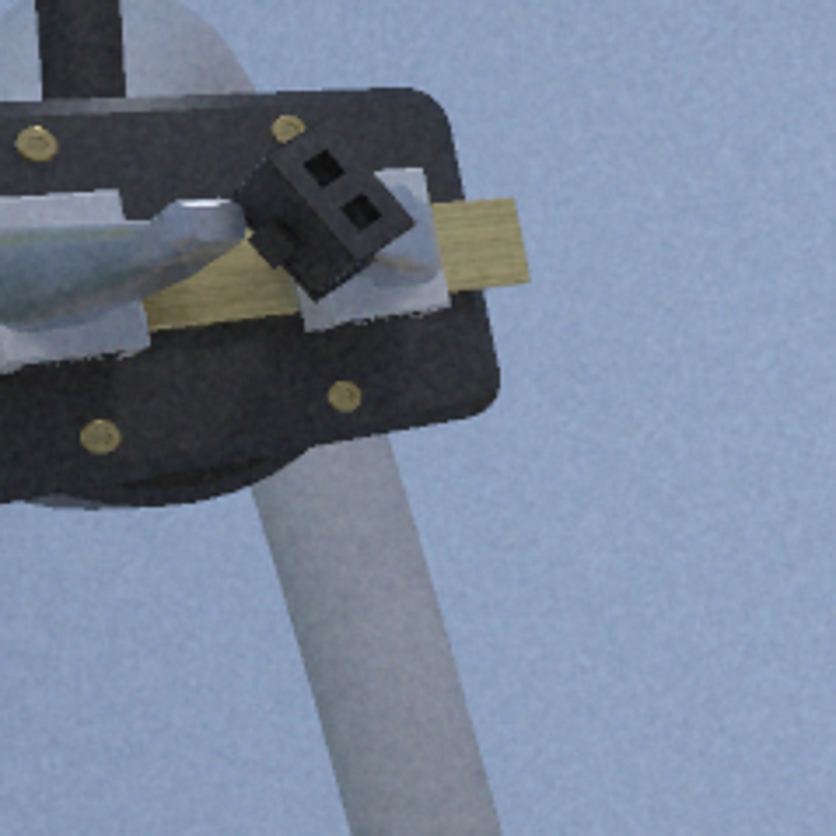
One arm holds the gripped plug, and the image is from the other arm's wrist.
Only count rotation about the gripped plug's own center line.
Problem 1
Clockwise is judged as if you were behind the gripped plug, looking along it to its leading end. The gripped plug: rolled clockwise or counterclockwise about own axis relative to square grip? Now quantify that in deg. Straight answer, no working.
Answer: 28° clockwise
